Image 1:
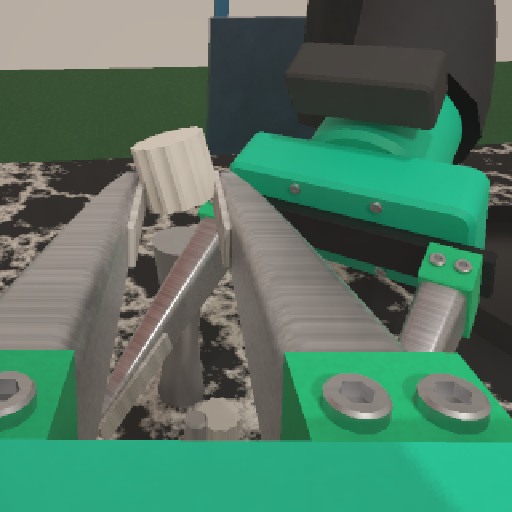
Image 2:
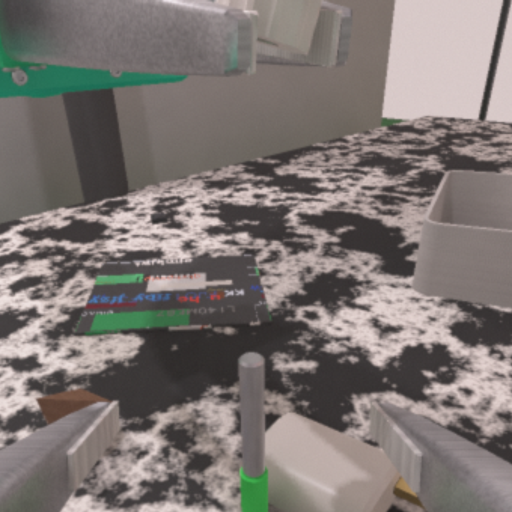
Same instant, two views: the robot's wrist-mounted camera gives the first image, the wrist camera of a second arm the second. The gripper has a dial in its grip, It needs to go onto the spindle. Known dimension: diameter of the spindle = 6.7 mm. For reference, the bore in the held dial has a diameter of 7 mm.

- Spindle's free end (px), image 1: [196, 417]
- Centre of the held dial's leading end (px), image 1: [183, 199]
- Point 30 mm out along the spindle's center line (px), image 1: [197, 329]
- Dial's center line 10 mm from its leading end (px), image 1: [173, 162]
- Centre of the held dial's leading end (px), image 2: [260, 40]
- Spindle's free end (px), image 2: [251, 358]
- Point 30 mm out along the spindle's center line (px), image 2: [248, 247]
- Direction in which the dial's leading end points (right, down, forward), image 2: [-0.25, 0.85, 0.47]
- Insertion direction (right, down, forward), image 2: [0.03, 0.83, 0.55]
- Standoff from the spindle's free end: 0.069 m
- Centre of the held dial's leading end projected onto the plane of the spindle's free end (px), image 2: [262, 351]
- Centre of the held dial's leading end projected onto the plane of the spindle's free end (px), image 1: [181, 418]
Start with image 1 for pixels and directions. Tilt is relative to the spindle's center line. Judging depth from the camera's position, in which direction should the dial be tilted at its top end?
Toward the camera's position
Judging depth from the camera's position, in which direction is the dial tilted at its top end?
Away from the camera's position
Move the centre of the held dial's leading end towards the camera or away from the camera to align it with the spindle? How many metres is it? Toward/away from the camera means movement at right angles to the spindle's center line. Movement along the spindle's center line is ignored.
0.001 m away
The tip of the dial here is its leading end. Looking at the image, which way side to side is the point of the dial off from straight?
Right
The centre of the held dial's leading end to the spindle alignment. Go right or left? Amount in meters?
0.004 m right
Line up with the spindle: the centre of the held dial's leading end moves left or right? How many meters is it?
0.004 m right
